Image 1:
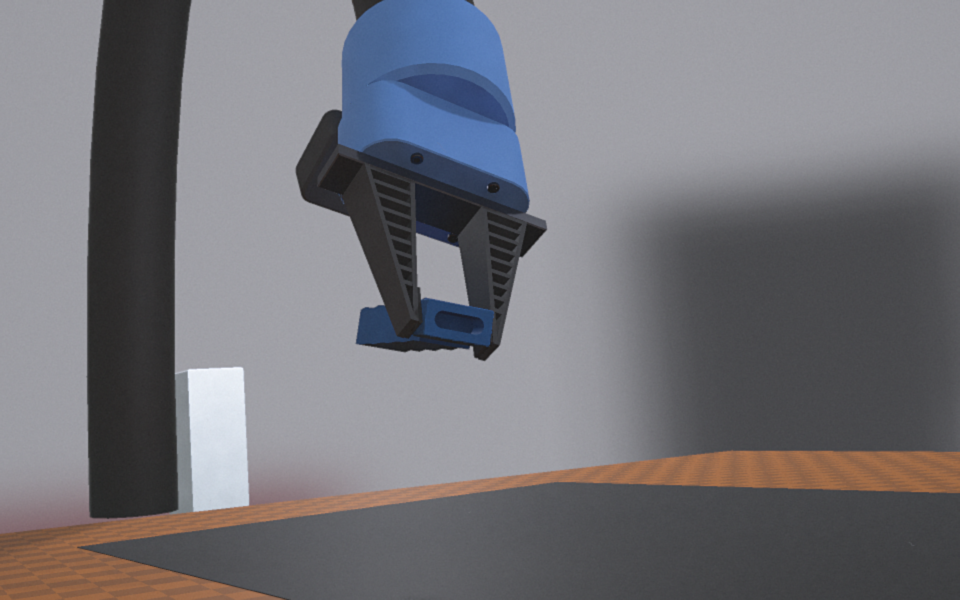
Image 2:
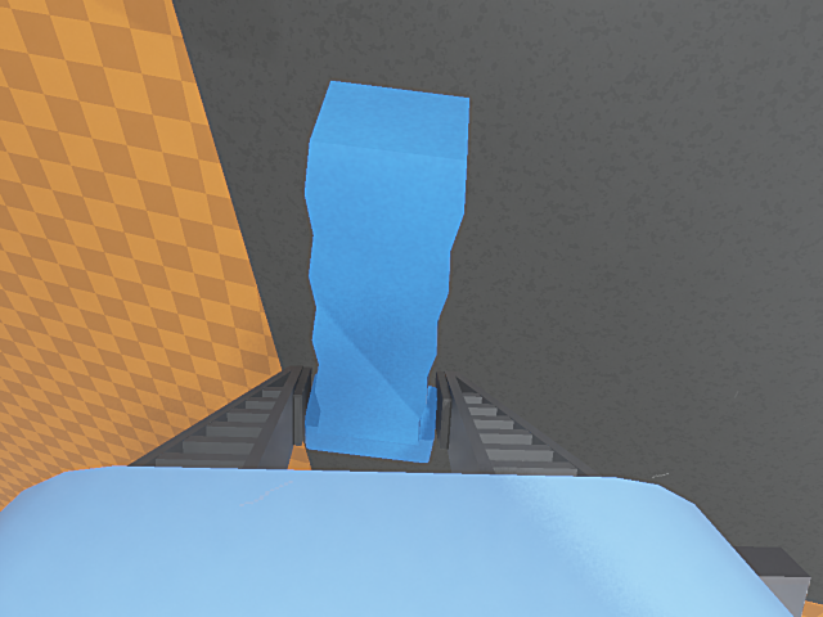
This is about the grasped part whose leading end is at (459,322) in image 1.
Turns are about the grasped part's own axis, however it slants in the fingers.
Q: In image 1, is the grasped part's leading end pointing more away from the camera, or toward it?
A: Toward
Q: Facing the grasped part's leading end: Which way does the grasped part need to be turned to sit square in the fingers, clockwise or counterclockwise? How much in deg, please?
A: 5.4° clockwise
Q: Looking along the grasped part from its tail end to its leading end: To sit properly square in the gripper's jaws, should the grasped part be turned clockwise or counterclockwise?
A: Counterclockwise
